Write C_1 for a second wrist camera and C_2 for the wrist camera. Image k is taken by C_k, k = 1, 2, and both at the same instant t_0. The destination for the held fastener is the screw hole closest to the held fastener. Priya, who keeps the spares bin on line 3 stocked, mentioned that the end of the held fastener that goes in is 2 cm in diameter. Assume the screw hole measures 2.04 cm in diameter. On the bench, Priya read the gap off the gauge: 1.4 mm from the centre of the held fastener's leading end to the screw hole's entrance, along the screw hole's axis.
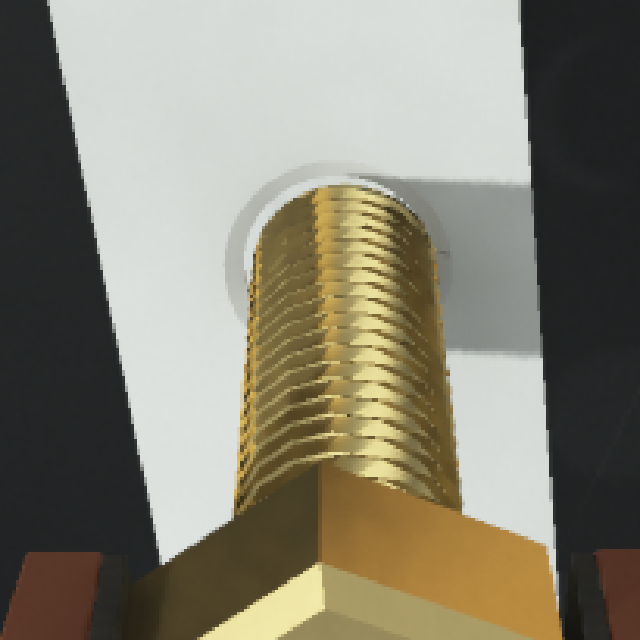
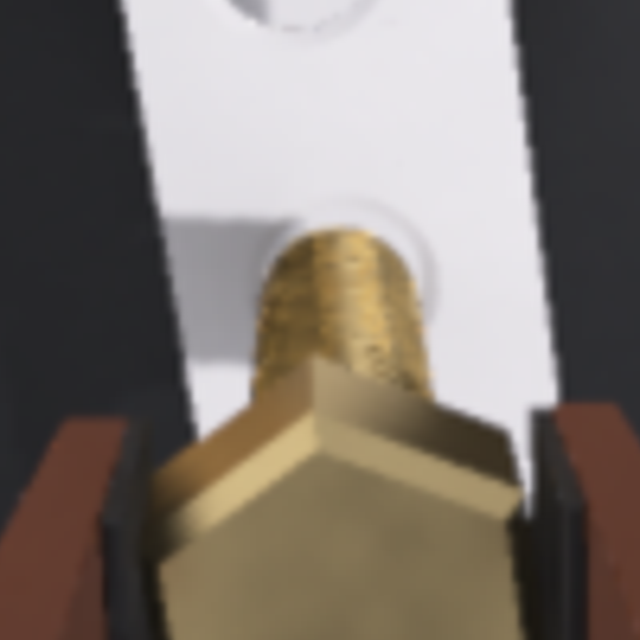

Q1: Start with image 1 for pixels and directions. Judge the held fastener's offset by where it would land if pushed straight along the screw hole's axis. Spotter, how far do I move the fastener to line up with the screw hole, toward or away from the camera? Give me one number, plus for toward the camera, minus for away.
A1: -1 mm

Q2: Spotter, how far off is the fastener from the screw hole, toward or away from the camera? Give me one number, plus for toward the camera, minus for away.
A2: +1 mm
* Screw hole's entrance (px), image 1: [338, 270]
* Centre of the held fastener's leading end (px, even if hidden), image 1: [343, 268]
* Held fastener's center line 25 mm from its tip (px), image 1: [345, 380]
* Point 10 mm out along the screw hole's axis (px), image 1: [337, 311]
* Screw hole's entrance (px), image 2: [343, 287]
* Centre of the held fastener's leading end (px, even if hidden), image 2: [338, 298]
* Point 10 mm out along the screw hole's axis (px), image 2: [344, 313]
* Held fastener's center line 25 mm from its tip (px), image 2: [340, 367]
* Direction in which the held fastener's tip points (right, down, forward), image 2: [0.00, -0.22, 0.98]
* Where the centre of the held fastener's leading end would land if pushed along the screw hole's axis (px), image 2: [338, 294]
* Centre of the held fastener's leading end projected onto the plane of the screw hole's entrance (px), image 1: [343, 262]

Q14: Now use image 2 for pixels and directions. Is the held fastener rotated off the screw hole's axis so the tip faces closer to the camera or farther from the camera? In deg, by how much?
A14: 0°

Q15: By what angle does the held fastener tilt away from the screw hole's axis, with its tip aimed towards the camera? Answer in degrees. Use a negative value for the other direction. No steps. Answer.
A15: 0
